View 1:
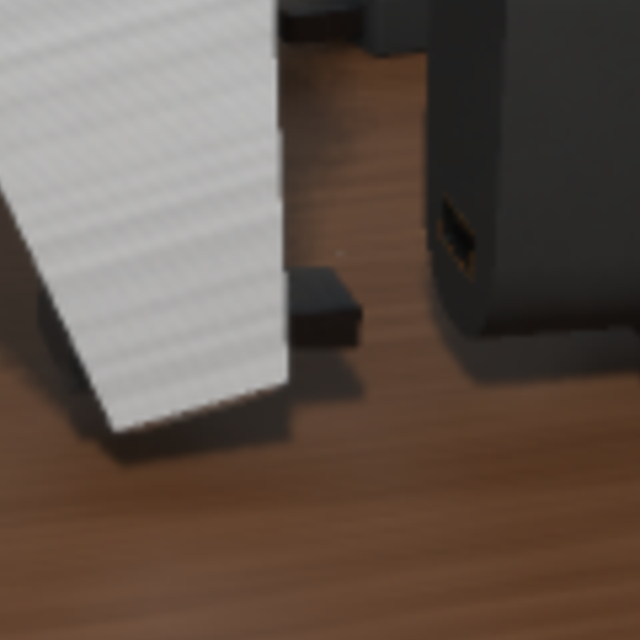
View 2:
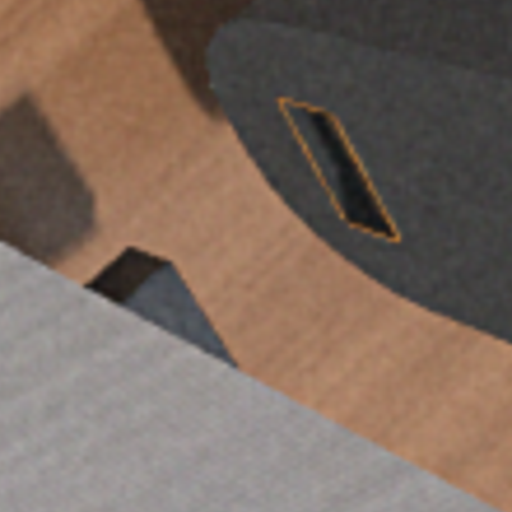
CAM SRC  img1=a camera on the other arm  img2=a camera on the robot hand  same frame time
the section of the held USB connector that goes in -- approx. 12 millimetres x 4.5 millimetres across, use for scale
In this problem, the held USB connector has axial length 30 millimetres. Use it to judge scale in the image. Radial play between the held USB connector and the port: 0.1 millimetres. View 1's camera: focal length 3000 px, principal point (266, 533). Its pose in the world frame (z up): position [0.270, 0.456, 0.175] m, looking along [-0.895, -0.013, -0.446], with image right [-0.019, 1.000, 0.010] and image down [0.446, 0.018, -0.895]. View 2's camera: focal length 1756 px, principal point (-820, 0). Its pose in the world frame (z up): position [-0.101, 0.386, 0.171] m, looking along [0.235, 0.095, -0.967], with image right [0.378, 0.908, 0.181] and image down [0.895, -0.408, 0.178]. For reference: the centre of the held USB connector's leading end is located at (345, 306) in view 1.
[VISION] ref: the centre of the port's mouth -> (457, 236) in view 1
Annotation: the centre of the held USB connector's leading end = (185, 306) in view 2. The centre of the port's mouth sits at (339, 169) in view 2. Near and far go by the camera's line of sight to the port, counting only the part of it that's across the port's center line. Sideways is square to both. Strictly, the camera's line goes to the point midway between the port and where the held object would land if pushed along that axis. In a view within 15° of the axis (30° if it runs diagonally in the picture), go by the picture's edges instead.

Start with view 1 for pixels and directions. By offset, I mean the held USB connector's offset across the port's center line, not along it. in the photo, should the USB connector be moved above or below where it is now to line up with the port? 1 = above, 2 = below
1
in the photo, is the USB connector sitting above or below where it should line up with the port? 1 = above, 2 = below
2
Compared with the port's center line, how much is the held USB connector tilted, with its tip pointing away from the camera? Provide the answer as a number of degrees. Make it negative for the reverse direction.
3
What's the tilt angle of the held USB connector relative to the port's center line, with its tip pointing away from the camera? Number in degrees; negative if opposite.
3
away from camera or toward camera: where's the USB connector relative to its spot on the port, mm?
toward camera, 3.1 mm
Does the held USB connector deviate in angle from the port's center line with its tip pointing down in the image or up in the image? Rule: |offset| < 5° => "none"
none
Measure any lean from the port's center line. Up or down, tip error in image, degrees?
Down 2°
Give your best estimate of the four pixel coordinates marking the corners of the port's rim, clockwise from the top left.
(443, 195), (474, 236), (472, 279), (441, 237)
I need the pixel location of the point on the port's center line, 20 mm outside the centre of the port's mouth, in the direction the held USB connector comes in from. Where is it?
(271, 249)
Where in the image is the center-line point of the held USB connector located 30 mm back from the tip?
(59, 315)
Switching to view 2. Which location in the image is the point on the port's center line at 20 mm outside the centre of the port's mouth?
(131, 332)
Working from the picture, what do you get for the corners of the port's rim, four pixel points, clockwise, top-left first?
(280, 99), (331, 114), (399, 240), (346, 221)
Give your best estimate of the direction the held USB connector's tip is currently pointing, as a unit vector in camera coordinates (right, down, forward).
[0.77, -0.64, 0.08]
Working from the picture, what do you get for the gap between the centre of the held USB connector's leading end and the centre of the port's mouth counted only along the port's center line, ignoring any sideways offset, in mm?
13.2 mm
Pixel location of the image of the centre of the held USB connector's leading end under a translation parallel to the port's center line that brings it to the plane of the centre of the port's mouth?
(317, 204)
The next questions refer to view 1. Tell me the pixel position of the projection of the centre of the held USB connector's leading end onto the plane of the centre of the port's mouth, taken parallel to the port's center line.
(469, 297)
